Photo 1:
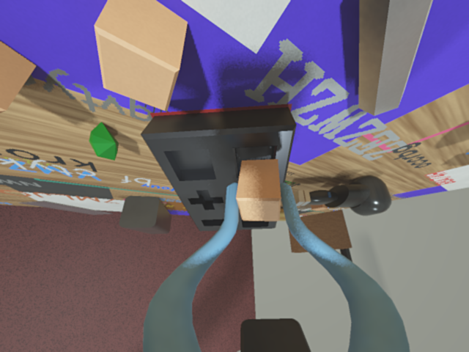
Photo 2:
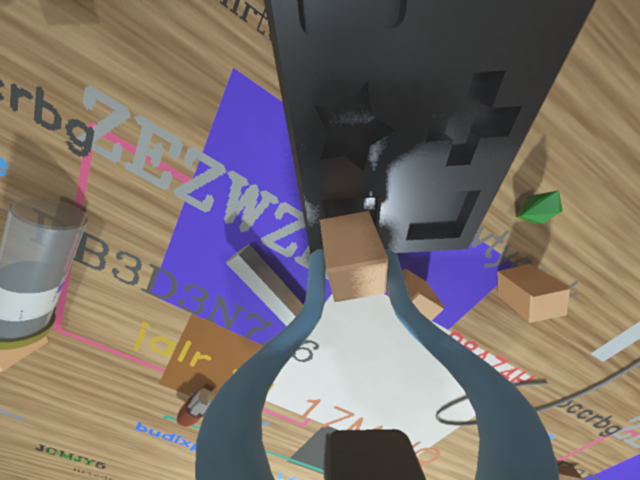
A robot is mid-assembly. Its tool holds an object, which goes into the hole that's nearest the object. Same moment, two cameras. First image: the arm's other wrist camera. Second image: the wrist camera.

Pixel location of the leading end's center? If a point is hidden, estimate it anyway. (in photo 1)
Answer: (260, 171)

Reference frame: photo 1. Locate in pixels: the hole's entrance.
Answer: (254, 163)

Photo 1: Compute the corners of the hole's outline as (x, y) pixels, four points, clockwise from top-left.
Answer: (234, 149), (274, 147), (271, 175), (238, 176)

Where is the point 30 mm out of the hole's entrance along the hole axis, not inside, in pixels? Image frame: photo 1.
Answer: (259, 214)

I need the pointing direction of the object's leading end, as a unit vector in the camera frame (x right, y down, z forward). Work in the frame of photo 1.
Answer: [0.10, -0.73, 0.67]

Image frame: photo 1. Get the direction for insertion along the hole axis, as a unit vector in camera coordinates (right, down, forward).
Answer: [-0.01, -0.74, 0.67]

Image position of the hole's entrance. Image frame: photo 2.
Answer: (351, 222)

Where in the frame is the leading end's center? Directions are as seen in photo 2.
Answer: (346, 232)

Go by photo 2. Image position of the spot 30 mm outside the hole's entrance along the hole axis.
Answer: (359, 288)

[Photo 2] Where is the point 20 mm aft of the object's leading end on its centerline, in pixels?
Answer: (357, 276)

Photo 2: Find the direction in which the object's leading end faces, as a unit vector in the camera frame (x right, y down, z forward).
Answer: [-0.11, -0.68, 0.72]

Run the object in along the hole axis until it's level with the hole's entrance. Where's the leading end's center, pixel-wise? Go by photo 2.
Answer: (345, 222)

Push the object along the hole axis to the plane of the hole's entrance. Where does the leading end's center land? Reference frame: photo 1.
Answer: (259, 163)

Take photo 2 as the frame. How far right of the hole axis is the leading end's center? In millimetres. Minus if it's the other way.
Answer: -2.5

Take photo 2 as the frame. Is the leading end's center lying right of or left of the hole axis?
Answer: left

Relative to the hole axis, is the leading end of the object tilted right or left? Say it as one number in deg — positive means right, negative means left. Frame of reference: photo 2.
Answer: -6

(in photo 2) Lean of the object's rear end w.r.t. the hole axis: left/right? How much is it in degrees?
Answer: right, 6 deg

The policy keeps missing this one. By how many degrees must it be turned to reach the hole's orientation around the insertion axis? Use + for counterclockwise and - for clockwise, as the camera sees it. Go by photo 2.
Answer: -4°

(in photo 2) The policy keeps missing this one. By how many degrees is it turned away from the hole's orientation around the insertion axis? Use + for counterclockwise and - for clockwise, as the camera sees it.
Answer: 4°

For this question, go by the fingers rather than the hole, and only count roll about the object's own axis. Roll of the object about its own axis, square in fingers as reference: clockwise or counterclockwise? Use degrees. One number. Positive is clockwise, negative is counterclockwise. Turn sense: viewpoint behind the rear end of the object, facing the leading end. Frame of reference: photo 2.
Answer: -8
